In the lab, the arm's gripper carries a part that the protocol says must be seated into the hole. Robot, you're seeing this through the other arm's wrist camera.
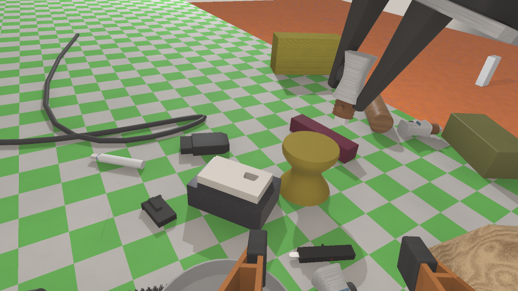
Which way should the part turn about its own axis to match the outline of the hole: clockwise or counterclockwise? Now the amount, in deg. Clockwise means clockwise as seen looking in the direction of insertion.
Can't tell exactly from this view: somewhere between 1° counterclockwise and 30° counterclockwise. I'd look again from closer, or from another side.
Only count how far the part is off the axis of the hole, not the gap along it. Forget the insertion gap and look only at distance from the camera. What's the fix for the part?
Move it toward the camera.
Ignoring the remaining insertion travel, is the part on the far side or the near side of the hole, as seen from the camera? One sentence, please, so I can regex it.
It is on the far side.
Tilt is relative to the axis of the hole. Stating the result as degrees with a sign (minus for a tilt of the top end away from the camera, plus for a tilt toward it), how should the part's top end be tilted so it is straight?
+7°
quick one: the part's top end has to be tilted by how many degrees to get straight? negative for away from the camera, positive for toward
+7°
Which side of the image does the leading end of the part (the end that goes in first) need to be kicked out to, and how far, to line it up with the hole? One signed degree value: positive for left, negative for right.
-4°
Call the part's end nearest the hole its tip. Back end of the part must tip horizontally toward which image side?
Left
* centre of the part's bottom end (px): (340, 122)
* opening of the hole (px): (250, 176)
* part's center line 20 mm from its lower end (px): (348, 95)
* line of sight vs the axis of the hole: 51°
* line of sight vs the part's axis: 70°
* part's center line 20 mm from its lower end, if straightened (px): (346, 96)
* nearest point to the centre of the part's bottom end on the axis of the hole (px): (254, 118)
